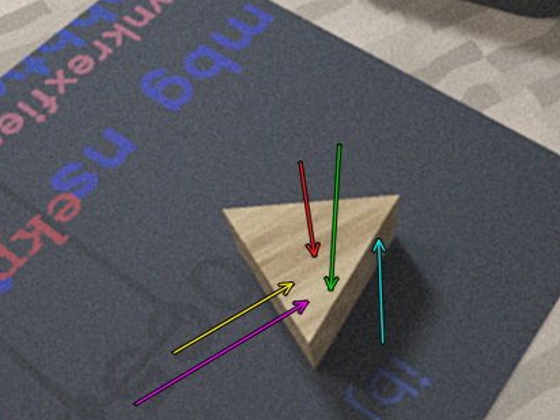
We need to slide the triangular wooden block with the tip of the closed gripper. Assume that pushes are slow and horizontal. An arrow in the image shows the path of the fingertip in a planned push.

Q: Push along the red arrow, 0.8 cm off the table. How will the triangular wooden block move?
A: It slides along with almost no turn.
